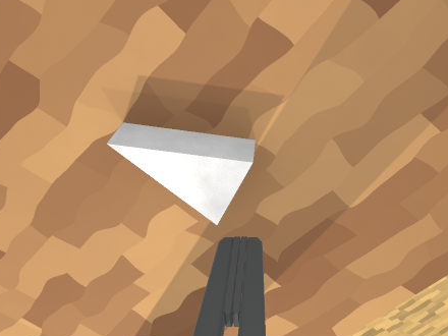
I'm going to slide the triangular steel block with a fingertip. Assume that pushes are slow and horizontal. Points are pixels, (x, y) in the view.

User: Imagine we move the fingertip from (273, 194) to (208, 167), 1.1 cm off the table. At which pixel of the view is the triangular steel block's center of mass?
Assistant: (197, 166)

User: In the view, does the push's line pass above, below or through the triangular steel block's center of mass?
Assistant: Through it

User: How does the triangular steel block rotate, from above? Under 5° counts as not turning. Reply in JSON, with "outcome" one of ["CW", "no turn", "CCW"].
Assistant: {"outcome": "no turn"}
